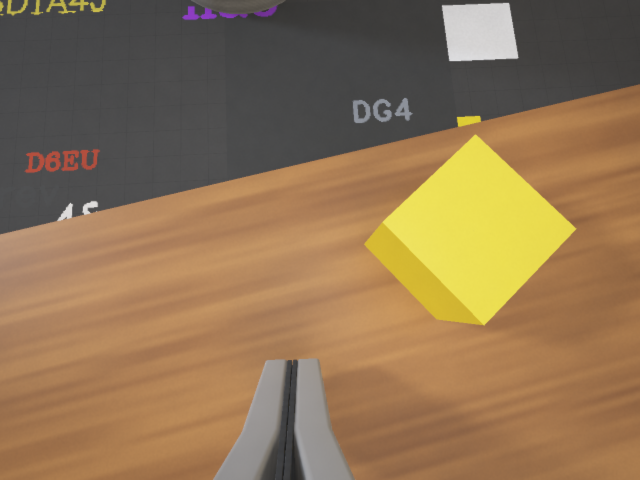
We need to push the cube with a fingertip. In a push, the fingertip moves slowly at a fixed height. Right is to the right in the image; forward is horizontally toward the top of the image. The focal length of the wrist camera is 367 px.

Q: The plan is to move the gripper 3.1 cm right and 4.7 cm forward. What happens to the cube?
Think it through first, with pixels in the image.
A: The push goes from (293, 391) to (400, 218).
In the image, it goes mostly up.
The center of mass is at (453, 237). Projected to the push's height, it's at (445, 241).
The push's line passes left of the center of mass.
Pushing up, left of the center of mass, turns it clockwise.
Answer: It slides, and turns clockwise by about 40° (seen from above).

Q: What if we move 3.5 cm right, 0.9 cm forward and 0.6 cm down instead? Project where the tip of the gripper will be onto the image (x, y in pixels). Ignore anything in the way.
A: (415, 353)

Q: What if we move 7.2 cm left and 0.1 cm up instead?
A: (17, 393)
